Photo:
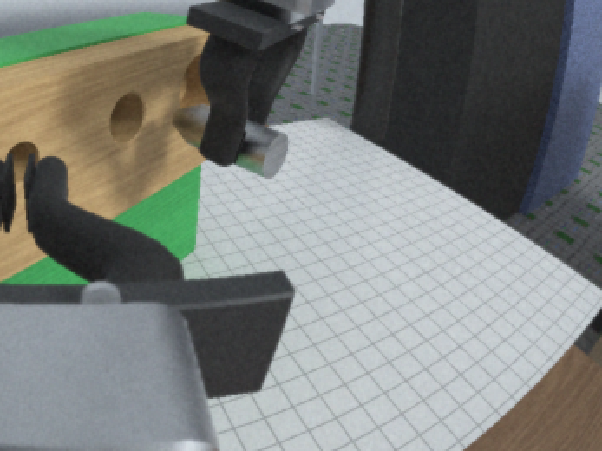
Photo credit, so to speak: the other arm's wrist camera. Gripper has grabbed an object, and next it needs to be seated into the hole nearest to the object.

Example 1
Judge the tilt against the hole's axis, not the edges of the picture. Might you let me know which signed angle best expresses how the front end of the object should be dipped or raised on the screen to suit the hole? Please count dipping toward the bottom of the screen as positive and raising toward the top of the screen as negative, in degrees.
+5.3°
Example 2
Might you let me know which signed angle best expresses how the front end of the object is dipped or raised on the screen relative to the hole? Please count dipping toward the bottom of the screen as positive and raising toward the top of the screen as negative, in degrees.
-5.3°
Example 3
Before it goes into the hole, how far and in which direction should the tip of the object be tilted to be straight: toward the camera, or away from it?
4.8° toward the camera
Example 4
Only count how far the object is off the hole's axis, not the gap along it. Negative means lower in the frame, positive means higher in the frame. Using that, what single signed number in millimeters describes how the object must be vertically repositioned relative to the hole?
-6.2 mm
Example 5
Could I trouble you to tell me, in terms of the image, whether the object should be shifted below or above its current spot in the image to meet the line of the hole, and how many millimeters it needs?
Below, 6.2 mm
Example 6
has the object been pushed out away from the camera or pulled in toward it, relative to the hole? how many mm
pushed out away from the camera, 17.1 mm
